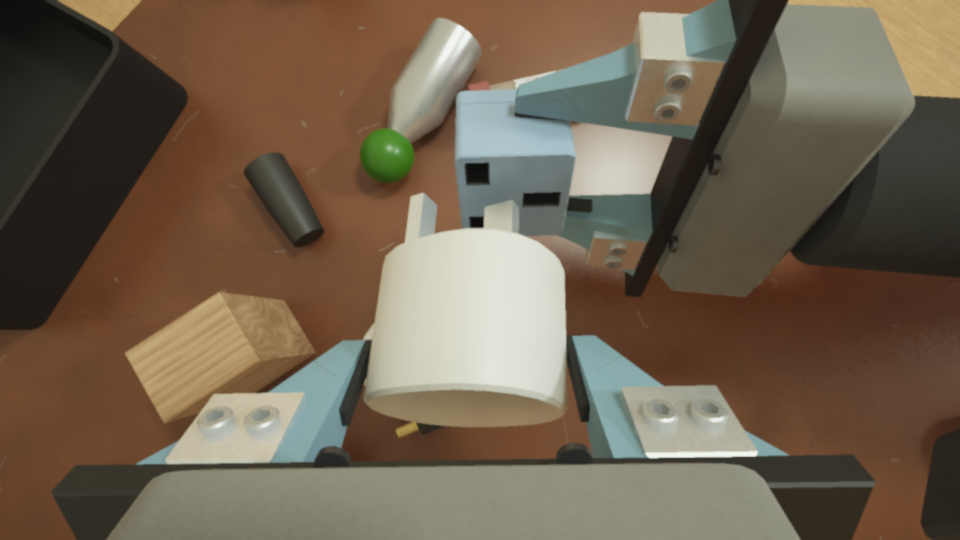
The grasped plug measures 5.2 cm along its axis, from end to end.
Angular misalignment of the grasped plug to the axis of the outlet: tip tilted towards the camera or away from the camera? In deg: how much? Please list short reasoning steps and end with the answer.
If it were straight, the grasped plug would be seen about 53° from end-on
It's seen about 57° from end-on
Its tail end leans 57 - 53 = 4° away from the camera, so its tip points towards the camera
Answer: Towards, 4 degrees
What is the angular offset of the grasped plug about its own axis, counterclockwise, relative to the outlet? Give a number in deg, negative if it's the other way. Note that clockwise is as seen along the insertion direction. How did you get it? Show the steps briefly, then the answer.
Across its tip, its midline runs from (440, 221) to (515, 202)
Matched to the outlet, that would run from (434, 211) to (519, 213)
So it's rolled about 26° counterclockwise
Answer: 26
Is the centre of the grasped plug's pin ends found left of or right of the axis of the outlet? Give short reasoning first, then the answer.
Tip at (476, 212), outlet at (513, 200)
Gap along the axis ≈ 4.2 mm
Pushed straight in, it lands at (476, 199)
Its miss has a component of 36.9 px left
Scale that way ≈ 3.68 px/mm
Offset = 36.9 / 3.68 = 10.0 mm
Answer: Left
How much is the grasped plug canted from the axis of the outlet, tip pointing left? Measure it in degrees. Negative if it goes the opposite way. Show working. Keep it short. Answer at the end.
Tip at (476, 212)
50 mm back along its center line: (465, 400)
If it were straight, that would be at (477, 396)
The difference has a component of 13.1 px left
At about 4.51 px/mm, that's 13.1 / 4.51 = 2.9 mm
Its tail end leans asin(2.9 / 50) = 3° that way, so its tip points right
Answer: -3
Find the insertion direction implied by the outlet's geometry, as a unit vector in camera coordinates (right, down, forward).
[-0.01, -0.86, 0.51]
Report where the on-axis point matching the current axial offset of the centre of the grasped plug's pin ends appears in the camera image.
(514, 212)
